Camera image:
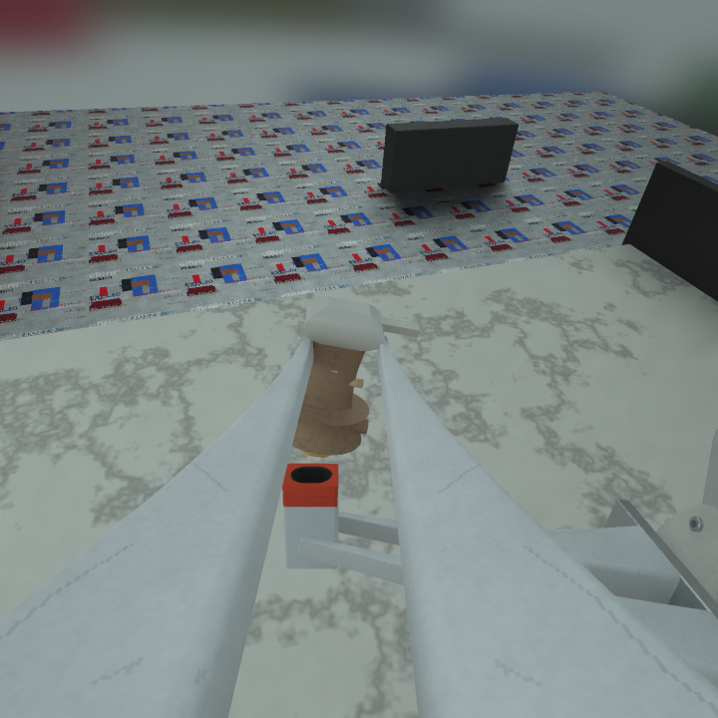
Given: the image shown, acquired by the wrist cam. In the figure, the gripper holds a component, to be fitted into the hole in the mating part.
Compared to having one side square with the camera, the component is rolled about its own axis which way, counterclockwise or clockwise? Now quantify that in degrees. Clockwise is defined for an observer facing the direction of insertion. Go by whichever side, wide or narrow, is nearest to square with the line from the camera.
5.9 degrees counterclockwise

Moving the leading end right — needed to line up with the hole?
no

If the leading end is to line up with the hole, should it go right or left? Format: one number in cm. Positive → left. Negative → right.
0.15

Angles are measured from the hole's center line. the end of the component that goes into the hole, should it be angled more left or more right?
right

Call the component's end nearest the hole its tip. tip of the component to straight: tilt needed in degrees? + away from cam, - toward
-13.1°

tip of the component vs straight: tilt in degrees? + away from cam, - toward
+13.1°

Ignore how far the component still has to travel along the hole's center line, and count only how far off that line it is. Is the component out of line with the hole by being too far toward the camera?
Yes

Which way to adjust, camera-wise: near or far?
Far.
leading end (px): [316, 448]
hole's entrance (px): [311, 474]
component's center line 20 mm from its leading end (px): [330, 387]
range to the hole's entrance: 15.4 cm
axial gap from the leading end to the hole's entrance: 1.11 cm
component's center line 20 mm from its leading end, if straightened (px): [314, 377]
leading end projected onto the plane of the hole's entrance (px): [316, 484]
